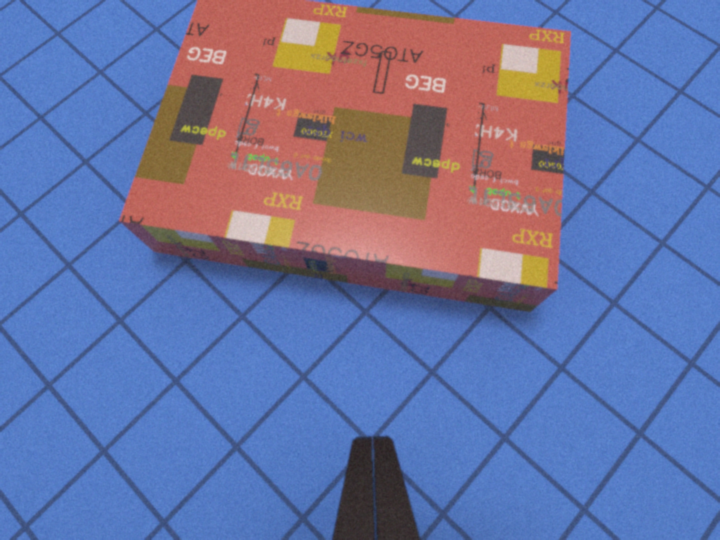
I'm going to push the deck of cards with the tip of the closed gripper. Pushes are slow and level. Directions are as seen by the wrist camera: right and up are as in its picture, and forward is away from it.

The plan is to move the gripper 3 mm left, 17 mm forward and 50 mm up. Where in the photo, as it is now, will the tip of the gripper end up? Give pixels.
(359, 216)

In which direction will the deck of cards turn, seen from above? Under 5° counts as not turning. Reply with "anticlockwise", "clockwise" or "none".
none

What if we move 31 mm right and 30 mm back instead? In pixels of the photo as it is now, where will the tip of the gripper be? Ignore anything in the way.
(586, 518)

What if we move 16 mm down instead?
(372, 526)
